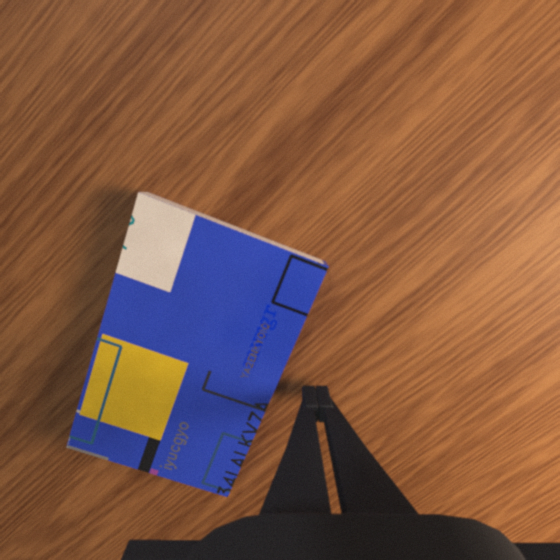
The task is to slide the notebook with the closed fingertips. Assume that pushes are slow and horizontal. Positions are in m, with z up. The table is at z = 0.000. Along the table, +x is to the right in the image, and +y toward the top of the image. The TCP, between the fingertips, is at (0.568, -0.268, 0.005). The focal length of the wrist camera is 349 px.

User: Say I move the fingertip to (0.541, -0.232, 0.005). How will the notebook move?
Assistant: It slides, and turns counterclockwise by about 20° (seen from above).
